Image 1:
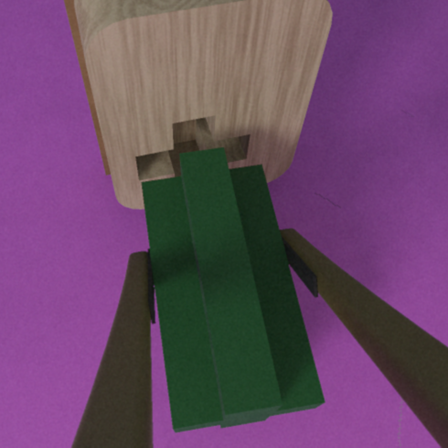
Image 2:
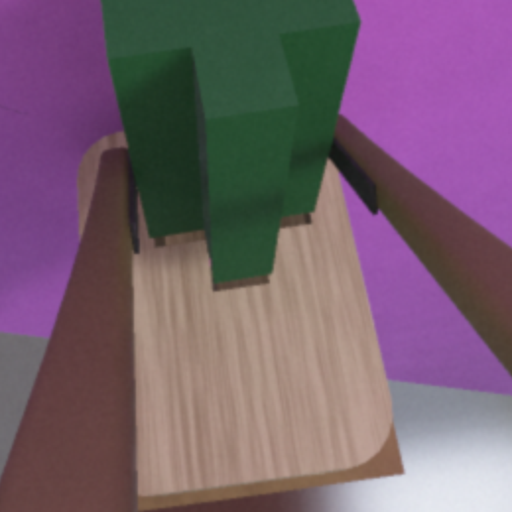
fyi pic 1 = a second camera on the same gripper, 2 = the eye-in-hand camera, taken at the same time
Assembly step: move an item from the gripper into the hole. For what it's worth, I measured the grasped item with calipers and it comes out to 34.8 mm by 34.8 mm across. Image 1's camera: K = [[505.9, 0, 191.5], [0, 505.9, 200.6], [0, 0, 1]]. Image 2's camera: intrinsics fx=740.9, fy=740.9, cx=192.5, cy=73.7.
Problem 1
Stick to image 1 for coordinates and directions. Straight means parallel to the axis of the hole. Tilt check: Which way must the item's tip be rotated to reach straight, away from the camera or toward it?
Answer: The tip must be rotated 3° away from the camera.
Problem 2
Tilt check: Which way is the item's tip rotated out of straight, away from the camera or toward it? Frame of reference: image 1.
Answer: The tip is rotated 3° toward the camera.
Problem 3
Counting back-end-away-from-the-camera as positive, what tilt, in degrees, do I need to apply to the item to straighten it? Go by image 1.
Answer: -3 degrees
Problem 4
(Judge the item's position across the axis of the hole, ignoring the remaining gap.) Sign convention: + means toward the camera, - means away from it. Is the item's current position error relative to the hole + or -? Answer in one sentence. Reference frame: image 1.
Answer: The error is +.
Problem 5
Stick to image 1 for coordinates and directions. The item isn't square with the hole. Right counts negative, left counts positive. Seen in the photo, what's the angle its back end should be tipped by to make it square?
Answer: -6°
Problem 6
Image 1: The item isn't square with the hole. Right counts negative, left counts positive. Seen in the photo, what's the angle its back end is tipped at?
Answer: 6°
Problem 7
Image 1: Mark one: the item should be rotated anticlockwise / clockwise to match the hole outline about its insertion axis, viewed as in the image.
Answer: clockwise
